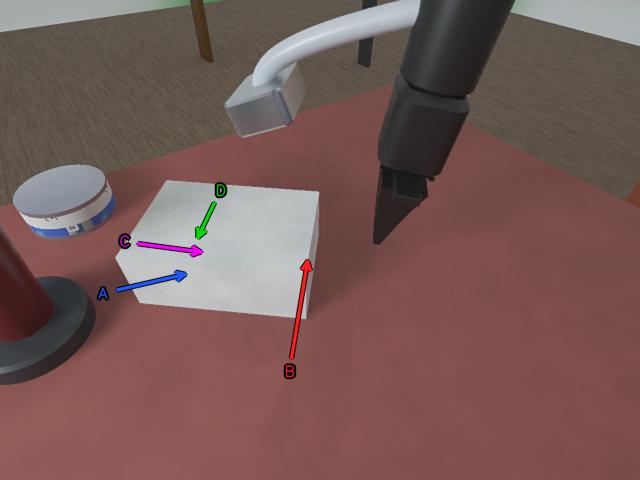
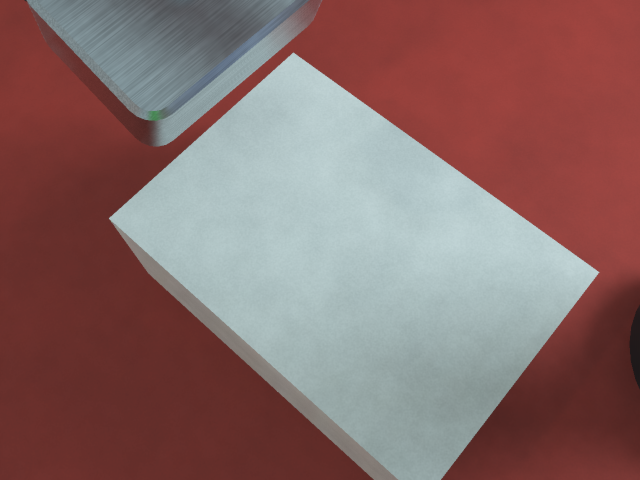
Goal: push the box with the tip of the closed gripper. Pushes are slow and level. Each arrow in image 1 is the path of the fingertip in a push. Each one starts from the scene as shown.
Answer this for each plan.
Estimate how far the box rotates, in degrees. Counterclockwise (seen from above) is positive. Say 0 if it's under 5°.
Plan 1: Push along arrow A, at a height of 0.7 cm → 0
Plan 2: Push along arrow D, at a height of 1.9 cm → 21
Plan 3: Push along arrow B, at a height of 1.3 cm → 34
